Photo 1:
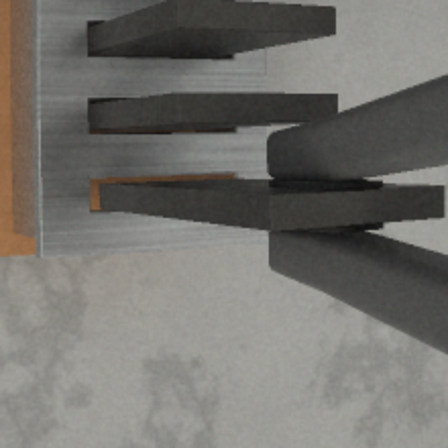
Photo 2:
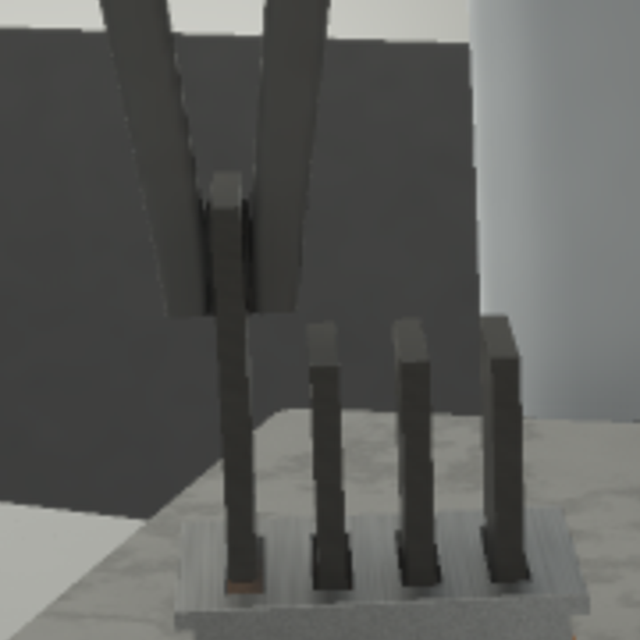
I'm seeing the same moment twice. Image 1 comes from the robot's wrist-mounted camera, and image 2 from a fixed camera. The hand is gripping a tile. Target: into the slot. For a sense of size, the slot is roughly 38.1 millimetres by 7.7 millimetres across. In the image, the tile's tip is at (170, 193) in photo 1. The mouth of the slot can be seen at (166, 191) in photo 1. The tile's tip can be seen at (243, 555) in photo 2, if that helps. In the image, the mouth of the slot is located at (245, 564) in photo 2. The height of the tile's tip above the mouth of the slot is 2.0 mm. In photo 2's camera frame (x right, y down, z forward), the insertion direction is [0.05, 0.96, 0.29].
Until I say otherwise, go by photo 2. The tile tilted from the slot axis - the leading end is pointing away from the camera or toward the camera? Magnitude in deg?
0°
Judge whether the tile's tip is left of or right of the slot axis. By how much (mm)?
0.3 mm left
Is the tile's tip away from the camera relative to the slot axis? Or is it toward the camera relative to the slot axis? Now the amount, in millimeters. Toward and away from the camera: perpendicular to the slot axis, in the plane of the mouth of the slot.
0.3 mm toward
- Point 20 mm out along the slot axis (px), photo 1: (203, 194)
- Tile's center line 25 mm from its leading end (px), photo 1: (219, 196)
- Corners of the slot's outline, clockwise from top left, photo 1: (90, 178), (236, 173), (236, 204), (91, 211)
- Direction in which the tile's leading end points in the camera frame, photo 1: [-0.46, 0.03, 0.89]
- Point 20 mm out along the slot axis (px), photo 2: (240, 472)
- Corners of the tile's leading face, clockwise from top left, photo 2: (230, 529), (257, 528), (257, 582), (228, 583)
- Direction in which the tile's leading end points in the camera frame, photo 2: [0.05, 0.96, 0.29]
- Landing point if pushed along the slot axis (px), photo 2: (243, 564)
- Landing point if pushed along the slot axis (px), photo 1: (167, 192)
